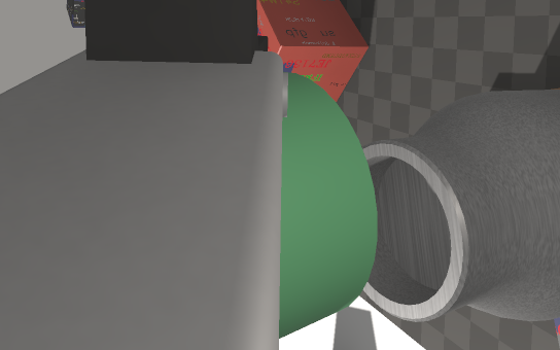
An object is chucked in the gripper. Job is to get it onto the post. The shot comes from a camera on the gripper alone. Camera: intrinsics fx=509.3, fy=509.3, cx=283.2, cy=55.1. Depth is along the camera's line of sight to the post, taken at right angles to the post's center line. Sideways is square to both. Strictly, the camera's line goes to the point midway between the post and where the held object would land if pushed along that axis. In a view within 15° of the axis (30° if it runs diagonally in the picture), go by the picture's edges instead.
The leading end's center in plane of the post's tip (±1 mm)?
No
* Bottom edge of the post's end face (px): [412, 318]
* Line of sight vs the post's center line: 45°
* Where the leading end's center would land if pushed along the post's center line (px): [397, 172]
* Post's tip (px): [390, 227]
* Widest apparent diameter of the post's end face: 180 px
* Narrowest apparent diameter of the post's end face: 120 px
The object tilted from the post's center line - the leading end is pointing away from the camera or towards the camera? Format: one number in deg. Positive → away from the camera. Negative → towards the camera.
-2
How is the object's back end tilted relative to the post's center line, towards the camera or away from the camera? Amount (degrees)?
2° away
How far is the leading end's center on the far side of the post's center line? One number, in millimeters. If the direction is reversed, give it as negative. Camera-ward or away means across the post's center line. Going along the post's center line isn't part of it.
-7.1
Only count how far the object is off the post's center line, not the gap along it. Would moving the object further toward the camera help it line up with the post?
No
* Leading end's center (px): [292, 188]
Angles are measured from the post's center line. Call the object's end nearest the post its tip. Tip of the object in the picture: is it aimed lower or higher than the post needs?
higher
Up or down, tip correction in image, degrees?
Down 4°
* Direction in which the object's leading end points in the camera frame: [0.81, -0.06, 0.58]
